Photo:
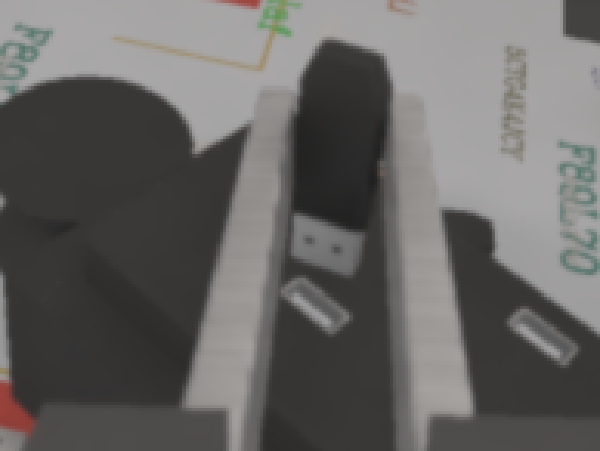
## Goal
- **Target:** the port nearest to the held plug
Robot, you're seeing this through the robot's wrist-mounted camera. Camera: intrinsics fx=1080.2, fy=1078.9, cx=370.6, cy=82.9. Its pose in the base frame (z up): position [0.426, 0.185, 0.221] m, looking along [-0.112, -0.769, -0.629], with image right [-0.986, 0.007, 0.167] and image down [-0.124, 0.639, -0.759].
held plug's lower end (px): (325, 258)
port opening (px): (315, 304)
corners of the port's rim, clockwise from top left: (283, 292), (300, 278), (347, 317), (330, 331)
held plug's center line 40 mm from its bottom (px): (346, 85)
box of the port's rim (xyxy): [283, 278, 347, 331]
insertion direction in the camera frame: [-0.17, 0.76, 0.63]
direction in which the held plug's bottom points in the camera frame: [-0.11, 0.80, 0.60]
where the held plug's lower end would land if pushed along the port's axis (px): (315, 304)
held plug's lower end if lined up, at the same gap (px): (325, 258)

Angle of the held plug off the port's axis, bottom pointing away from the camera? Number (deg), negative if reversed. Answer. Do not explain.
-2

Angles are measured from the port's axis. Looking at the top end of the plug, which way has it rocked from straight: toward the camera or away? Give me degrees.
Away from the camera, 2°

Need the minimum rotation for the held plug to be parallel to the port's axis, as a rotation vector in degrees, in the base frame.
[-3, -3, 0]

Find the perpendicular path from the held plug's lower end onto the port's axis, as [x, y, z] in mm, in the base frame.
[0.0, 0.0, 0.0]

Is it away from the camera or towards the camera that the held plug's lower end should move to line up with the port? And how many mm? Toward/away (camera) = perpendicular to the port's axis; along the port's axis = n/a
0.0 mm

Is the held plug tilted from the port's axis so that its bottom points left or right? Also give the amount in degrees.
right, 4 degrees

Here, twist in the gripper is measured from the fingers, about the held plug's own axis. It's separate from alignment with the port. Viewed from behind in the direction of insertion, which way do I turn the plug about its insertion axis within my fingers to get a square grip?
Anticlockwise

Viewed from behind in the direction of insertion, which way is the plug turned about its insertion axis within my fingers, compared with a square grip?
Clockwise

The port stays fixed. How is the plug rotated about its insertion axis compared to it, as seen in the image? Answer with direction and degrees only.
counterclockwise 20 degrees
